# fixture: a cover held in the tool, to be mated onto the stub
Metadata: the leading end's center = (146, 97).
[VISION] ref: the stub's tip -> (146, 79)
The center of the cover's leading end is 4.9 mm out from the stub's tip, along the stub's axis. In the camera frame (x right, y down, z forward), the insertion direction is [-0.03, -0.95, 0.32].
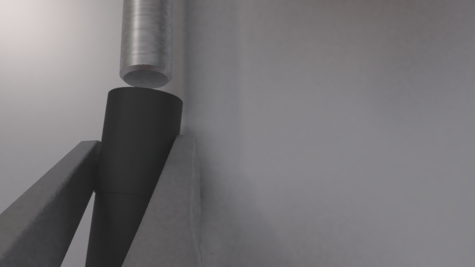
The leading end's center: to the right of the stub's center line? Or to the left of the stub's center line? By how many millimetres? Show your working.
Leading end at (146, 97), stub at (146, 79)
Gap along the axis ≈ 4.9 mm
Pushed straight on, it lands at (146, 79)
Its miss has a component of 0.7 px to the right
Scale that way ≈ 4.09 px/mm
Offset = 0.7 / 4.09 = 0.2 mm
So: right, 0.2 mm
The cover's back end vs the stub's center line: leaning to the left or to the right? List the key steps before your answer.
Leading end at (146, 97)
30 mm back along its center line: (130, 221)
If it were straight, that would be at (142, 220)
The difference has a component of 11.7 px to the left
At about 4.46 px/mm, that's 11.7 / 4.46 = 2.6 mm
Its back end leans asin(2.6 / 30) = 5° that way, so its leading end points to the right
So: left
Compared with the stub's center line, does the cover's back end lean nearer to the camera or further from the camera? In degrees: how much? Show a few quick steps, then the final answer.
Leading end at (146, 97)
30 mm back along its center line: (130, 221)
If it were straight, that would be at (142, 220)
The difference has a component of 2.6 px further from the camera
At about 0.63 px/mm, that's 2.6 / 0.63 = 4.1 mm
Its back end leans asin(4.1 / 30) = 8° that way, so its leading end points nearer to the camera
So: further, 8 degrees
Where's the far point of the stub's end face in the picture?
(145, 88)
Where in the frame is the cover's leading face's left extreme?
(108, 92)
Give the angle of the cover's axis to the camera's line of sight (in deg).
75 degrees
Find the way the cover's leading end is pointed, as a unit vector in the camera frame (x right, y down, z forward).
[0.08, -0.98, 0.21]
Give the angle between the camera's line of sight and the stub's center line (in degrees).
65 degrees
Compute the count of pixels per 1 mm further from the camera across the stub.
1.7
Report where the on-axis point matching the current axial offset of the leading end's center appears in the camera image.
(145, 97)
